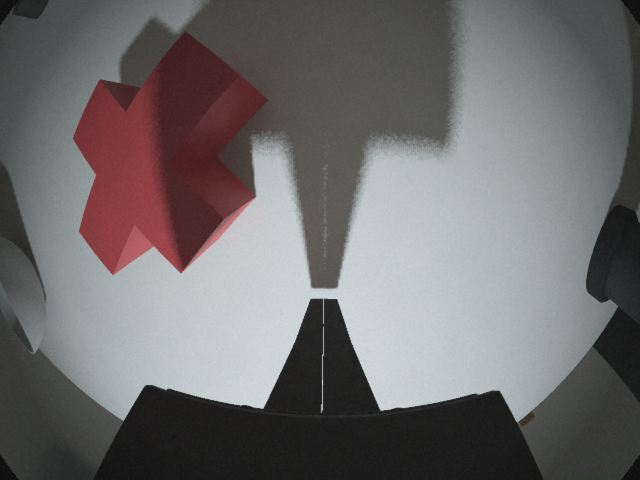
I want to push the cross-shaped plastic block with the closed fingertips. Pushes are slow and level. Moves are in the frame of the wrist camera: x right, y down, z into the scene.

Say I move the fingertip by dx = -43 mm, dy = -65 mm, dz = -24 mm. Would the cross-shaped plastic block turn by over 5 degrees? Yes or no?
Yes

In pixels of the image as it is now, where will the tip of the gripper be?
(216, 149)
